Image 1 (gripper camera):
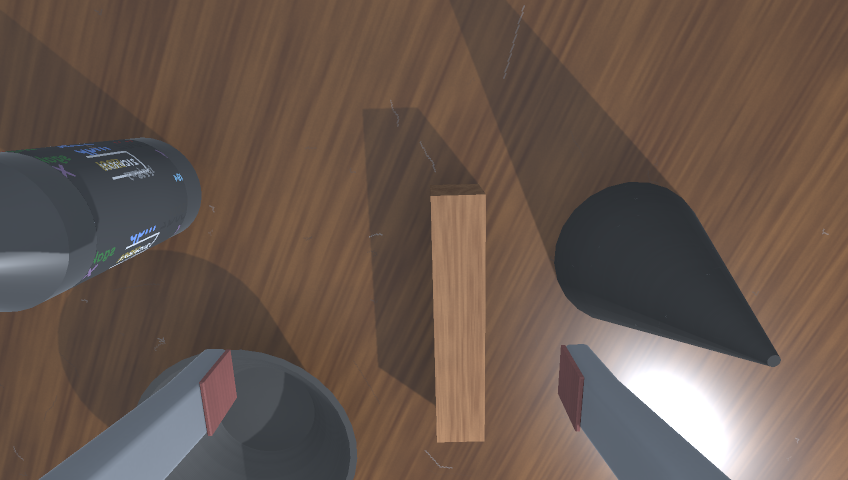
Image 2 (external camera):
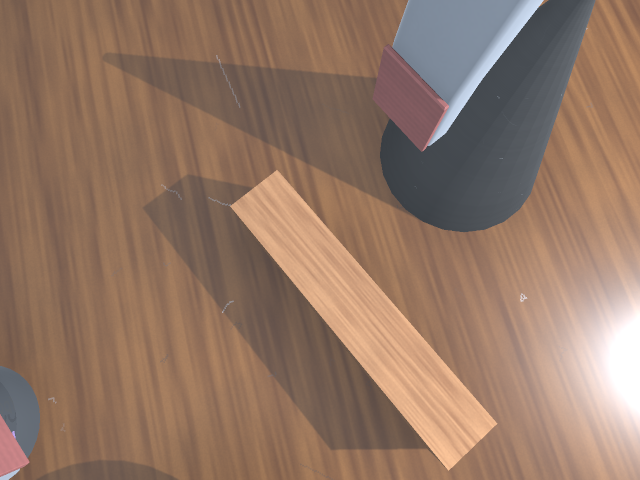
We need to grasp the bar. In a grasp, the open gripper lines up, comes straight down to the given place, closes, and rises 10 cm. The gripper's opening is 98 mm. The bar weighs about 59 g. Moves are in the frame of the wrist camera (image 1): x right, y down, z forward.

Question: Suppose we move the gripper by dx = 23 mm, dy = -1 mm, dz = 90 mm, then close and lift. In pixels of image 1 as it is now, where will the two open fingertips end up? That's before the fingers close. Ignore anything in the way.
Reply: (354, 319) and (554, 317)

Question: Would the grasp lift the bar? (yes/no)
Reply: yes

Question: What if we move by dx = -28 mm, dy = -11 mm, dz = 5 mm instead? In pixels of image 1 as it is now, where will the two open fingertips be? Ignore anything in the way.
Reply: (151, 333) and (465, 328)

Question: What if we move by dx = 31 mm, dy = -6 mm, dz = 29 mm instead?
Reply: (351, 335) and (622, 331)

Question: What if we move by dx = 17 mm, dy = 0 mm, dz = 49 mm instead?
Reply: (324, 339) and (567, 336)

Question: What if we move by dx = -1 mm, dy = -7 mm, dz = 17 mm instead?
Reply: (250, 339) and (540, 335)

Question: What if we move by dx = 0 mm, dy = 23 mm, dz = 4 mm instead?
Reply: (238, 442) and (555, 439)

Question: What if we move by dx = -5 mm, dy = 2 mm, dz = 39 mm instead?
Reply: (261, 349) and (517, 346)

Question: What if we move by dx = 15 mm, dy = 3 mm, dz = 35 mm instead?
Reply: (310, 354) and (571, 351)

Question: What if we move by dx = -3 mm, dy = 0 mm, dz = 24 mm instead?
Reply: (253, 354) and (531, 350)
